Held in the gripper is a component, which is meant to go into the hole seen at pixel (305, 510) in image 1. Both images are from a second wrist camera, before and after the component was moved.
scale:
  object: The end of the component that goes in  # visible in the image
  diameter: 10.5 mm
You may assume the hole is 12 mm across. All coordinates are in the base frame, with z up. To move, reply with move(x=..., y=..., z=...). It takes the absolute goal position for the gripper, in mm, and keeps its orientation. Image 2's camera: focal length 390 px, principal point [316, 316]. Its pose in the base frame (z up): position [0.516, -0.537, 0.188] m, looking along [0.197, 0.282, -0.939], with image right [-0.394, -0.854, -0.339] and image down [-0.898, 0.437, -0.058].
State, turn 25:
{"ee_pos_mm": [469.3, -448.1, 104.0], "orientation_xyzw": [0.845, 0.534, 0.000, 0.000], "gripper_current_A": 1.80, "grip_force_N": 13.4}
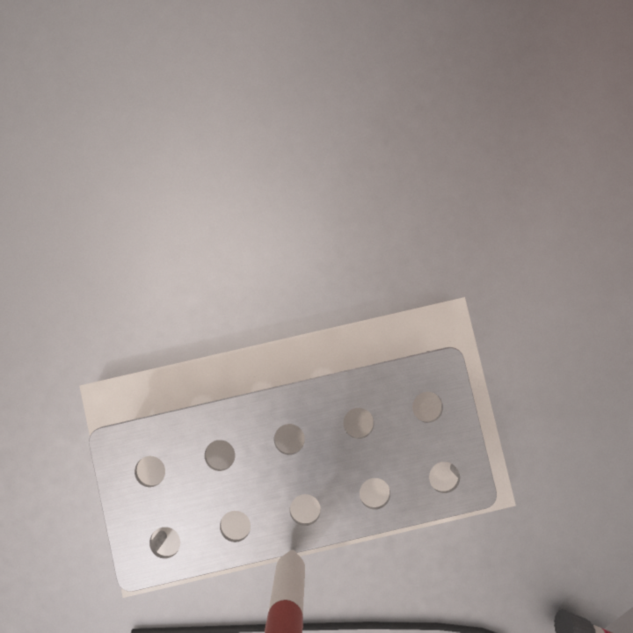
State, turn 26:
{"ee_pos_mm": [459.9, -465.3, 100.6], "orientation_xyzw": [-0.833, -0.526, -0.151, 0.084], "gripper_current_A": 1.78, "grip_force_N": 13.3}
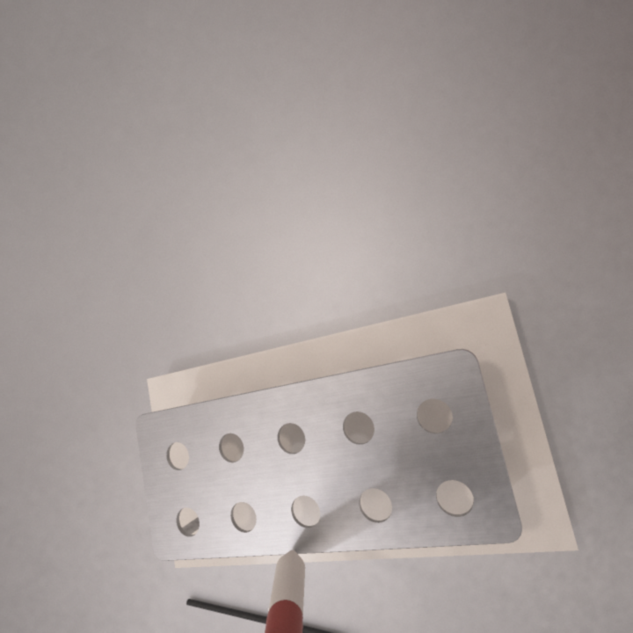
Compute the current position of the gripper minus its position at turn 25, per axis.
[-9.4, -17.2, -3.4]
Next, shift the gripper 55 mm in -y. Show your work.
Now at [459.9, -465.3, 100.6]
Move by [0.0, -55.0, 0.0]
x: 459.9 + 0.0 = 459.9
y: -465.3 - 55.0 = -520.3
z: 100.6 + 0.0 = 100.6
Answer: move(x=459.9, y=-520.3, z=100.6)
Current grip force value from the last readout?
13.3 N
